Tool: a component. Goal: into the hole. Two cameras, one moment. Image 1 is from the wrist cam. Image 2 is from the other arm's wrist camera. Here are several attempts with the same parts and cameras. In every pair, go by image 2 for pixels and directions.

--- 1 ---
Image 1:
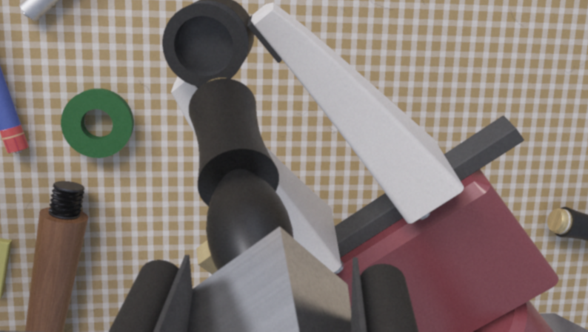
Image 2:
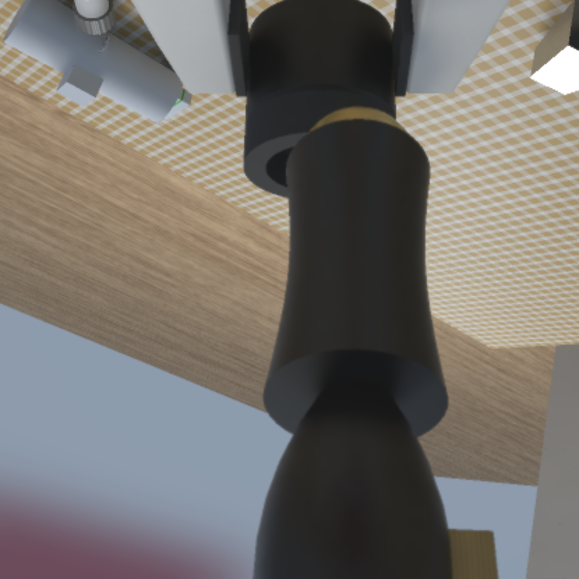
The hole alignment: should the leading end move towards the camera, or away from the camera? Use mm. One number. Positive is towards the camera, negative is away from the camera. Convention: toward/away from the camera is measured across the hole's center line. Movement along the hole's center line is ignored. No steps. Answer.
-13.4
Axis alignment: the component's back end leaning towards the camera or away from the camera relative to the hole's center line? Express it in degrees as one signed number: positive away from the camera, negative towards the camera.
-20
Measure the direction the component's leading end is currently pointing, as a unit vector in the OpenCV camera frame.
[0.04, -0.69, 0.72]

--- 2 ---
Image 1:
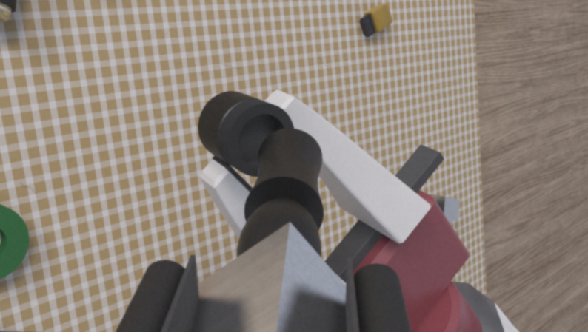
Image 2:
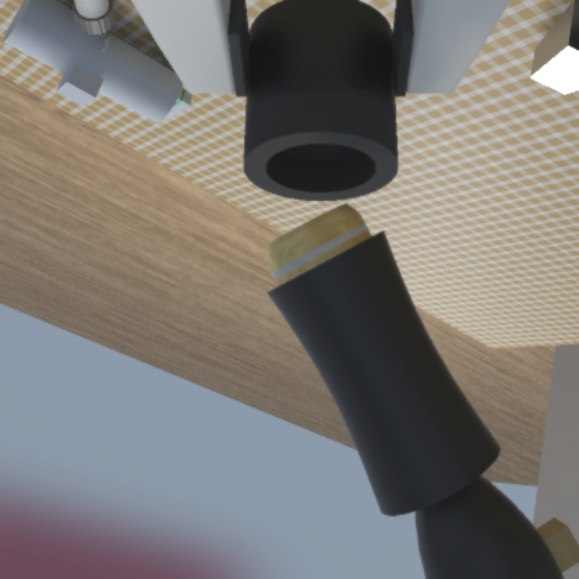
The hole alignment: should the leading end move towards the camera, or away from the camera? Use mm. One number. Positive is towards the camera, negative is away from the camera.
-3.5
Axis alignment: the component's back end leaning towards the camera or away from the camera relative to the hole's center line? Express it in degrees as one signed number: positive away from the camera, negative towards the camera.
20
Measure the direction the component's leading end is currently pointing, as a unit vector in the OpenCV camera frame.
[-0.47, -0.88, 0.09]

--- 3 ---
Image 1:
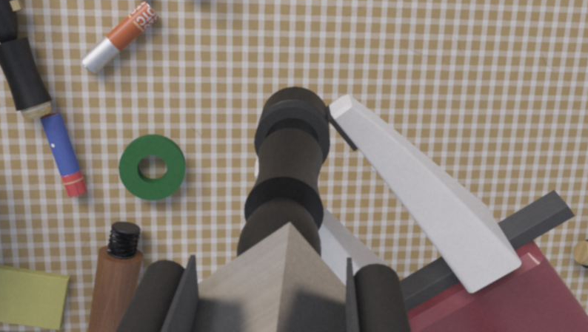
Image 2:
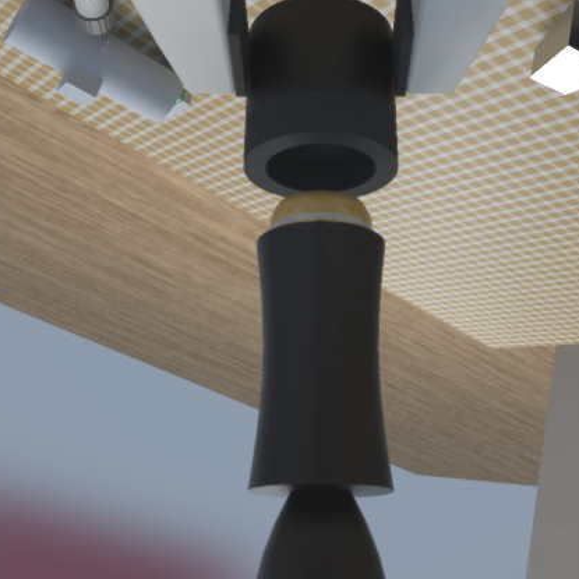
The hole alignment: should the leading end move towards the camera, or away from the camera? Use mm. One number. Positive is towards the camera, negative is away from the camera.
0.0
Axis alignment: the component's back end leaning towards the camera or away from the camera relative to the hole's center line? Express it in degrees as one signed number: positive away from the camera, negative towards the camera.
0
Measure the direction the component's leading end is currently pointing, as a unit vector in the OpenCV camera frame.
[0.00, -0.90, 0.44]
